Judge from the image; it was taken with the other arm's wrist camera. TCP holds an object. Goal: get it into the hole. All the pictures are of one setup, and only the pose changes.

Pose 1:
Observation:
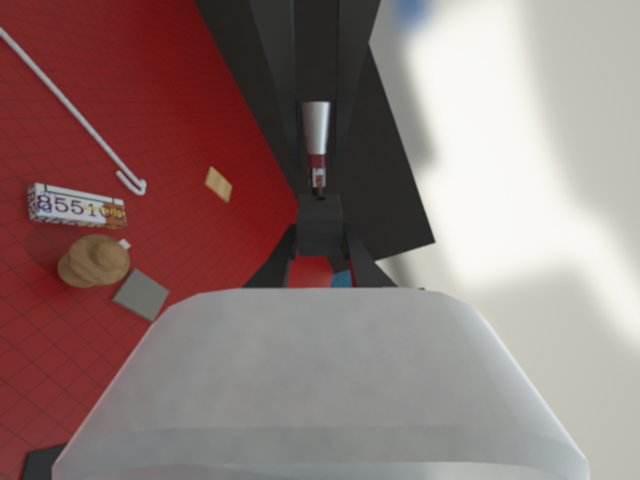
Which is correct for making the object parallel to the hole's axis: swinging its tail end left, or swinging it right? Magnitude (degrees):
0 deg
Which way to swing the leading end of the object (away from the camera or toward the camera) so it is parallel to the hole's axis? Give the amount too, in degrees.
Away, 10 deg
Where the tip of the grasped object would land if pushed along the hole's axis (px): (317, 198)

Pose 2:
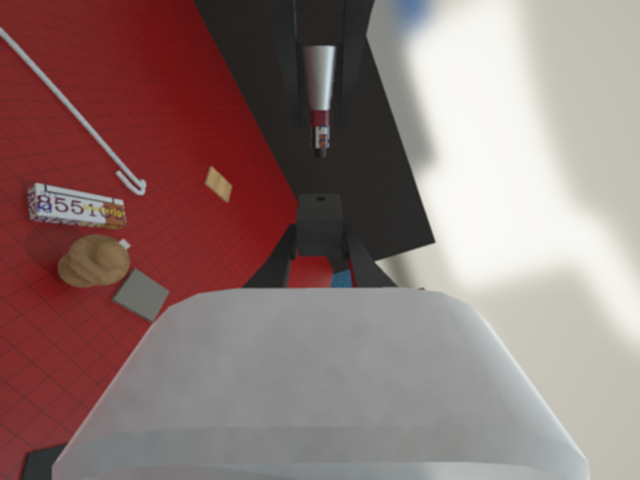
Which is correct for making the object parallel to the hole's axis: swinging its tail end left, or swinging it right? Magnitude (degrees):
0 deg
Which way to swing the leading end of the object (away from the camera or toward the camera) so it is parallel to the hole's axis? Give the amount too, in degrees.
0 deg
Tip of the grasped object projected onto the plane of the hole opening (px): (320, 198)

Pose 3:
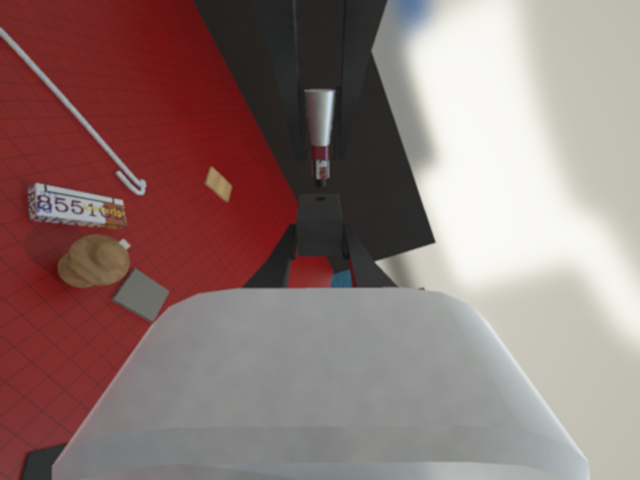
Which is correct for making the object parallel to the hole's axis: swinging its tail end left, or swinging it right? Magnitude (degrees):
0 deg
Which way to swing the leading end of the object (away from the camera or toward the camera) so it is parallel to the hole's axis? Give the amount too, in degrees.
0 deg
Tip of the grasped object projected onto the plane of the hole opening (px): (320, 198)

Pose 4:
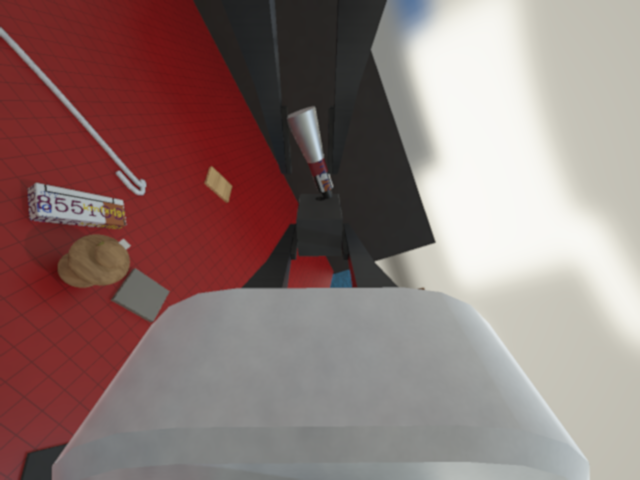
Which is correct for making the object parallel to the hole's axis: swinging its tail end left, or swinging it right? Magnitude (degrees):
Right, 18 deg
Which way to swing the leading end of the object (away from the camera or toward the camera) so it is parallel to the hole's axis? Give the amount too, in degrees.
Toward, 1 deg
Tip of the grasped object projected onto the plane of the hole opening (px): (328, 198)

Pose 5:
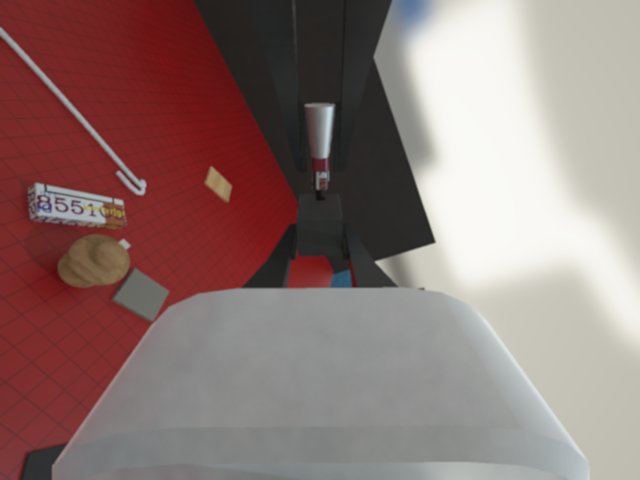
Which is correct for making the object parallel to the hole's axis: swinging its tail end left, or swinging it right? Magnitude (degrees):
0 deg
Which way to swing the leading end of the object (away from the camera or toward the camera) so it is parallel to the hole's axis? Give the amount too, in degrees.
0 deg
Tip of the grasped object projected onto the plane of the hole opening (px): (320, 198)

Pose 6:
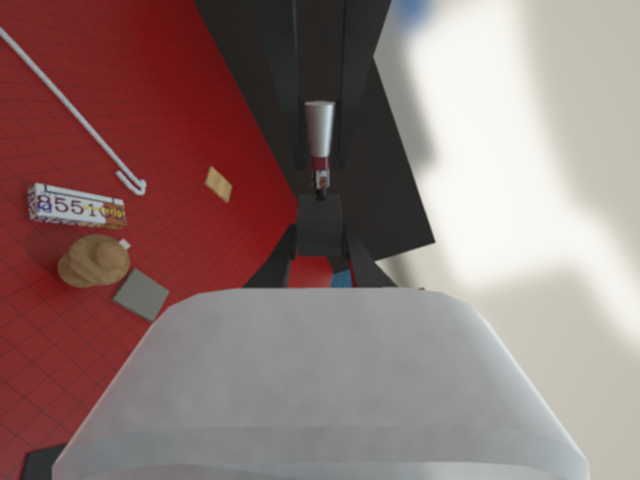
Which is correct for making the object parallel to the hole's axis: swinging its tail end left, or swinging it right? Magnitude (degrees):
0 deg
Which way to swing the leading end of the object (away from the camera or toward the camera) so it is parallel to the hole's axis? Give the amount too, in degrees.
0 deg
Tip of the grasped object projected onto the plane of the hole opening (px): (320, 198)

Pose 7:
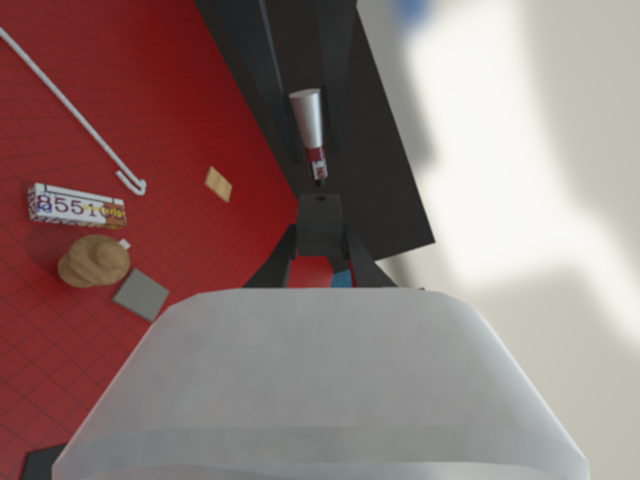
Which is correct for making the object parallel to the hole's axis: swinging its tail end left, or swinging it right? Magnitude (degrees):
Right, 8 deg
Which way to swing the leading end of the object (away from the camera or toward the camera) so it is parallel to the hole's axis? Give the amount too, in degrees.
Toward, 5 deg
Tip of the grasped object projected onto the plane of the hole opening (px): (320, 197)

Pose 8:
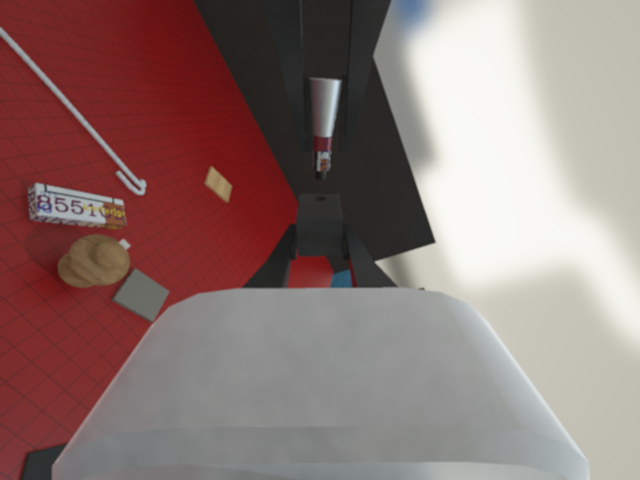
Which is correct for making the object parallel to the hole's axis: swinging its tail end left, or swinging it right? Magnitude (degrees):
Left, 3 deg
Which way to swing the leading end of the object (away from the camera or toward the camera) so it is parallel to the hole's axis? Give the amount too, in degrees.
0 deg
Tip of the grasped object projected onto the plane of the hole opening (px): (320, 198)
